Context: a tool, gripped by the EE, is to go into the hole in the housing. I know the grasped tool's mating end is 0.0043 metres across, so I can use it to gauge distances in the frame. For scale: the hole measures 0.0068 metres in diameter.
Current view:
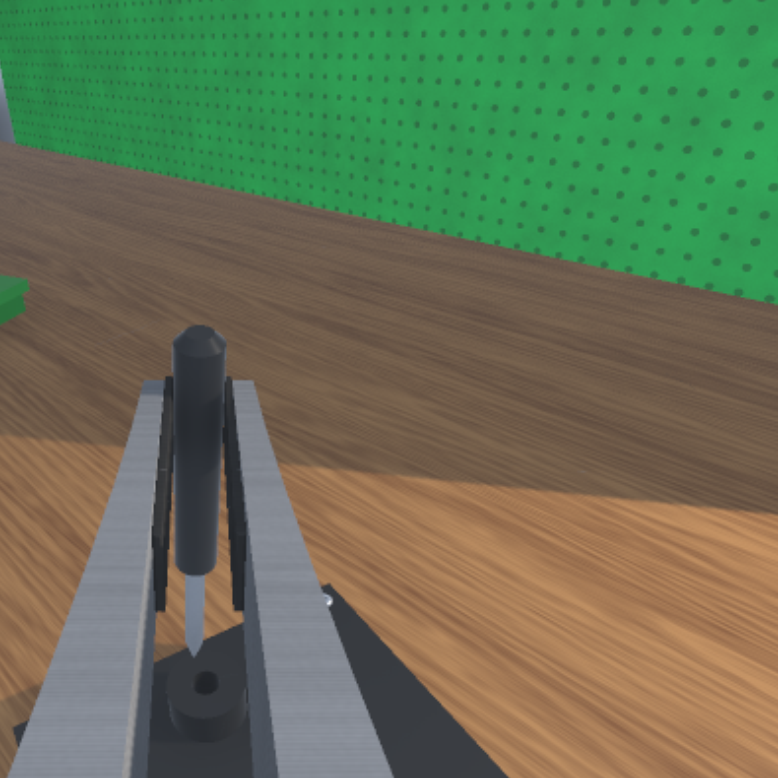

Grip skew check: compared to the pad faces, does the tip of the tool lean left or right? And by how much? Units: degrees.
Left, 1°
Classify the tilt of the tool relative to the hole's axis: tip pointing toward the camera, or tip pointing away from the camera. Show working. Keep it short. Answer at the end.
Tip at (193, 656)
50 mm back along its center line: (196, 505)
If it were straight, that would be at (173, 490)
The difference has a component of 15.7 px toward the camera
At about 3.13 px/mm, that's 15.7 / 3.13 = 5.0 mm
Its upper end leans asin(5.0 / 50) = 6° that way, so its tip points away from the camera
Answer: Away
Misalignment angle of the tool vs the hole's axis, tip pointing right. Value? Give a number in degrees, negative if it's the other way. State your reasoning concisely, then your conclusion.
Tip at (193, 656)
50 mm back along its center line: (196, 505)
If it were straight, that would be at (173, 490)
The difference has a component of 21.2 px right
At about 5.0 px/mm, that's 21.2 / 5.0 = 4.2 mm
Its upper end leans asin(4.2 / 50) = 5° that way, so its tip points left
Answer: -5
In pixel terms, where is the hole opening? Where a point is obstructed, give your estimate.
(205, 682)
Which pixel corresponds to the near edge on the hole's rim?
(207, 694)
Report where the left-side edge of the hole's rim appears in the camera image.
(192, 684)
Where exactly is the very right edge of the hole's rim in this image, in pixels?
(219, 680)
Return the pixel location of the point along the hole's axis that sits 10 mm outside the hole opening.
(202, 655)
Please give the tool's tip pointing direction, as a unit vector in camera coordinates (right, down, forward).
[-0.02, 0.81, 0.59]
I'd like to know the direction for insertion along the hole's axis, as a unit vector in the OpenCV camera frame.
[0.08, 0.86, 0.51]
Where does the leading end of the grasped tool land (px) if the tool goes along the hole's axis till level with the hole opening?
(197, 682)
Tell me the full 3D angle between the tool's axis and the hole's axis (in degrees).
8°
